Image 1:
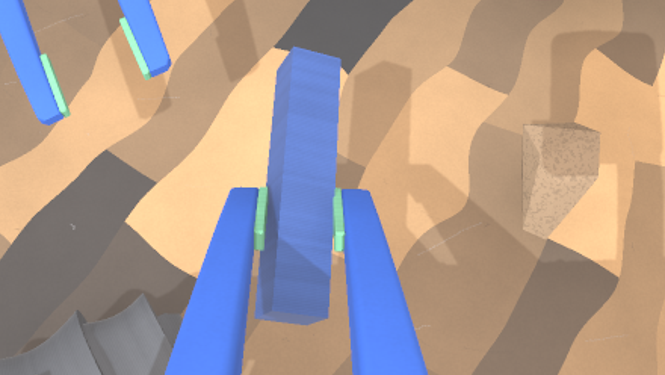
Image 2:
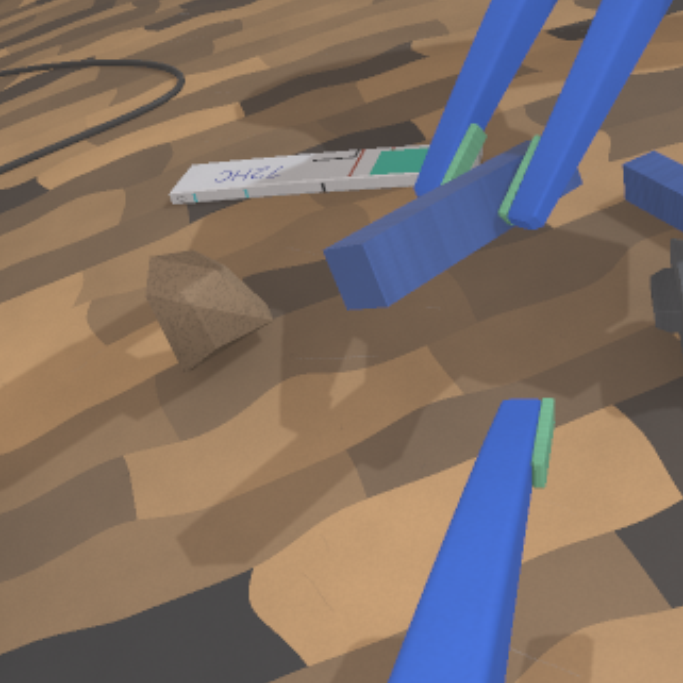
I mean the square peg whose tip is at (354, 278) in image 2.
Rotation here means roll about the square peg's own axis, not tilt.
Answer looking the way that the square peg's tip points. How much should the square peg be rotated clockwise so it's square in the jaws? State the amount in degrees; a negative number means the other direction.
-20
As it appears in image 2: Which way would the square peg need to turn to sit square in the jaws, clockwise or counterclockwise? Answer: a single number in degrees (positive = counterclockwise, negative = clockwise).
-20
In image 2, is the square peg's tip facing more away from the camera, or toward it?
Toward
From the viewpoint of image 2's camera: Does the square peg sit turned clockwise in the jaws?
No
